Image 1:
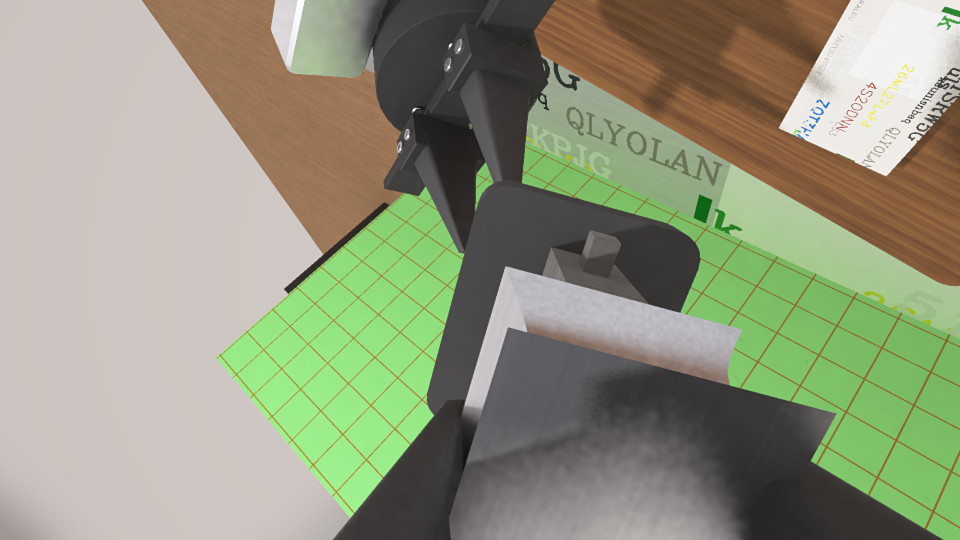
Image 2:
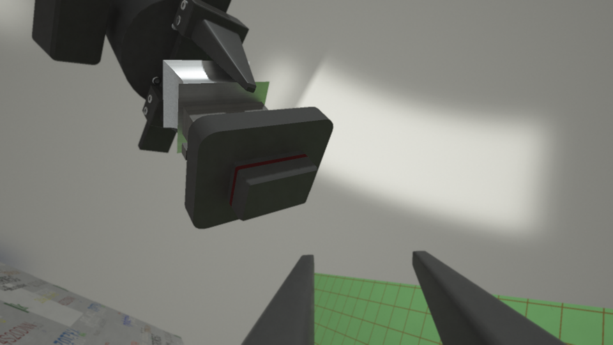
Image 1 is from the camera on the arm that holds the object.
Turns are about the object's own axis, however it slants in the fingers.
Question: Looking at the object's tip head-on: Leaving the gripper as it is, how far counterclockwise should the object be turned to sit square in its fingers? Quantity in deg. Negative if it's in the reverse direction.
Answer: -18.4

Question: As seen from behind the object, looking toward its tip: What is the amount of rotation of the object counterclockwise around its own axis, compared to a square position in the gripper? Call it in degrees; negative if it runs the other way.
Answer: -18.4

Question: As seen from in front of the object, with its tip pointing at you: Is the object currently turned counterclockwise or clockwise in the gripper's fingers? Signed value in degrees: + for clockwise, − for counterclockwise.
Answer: -18.4

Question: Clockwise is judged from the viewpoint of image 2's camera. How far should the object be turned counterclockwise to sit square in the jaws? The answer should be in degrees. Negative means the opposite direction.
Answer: -18.4
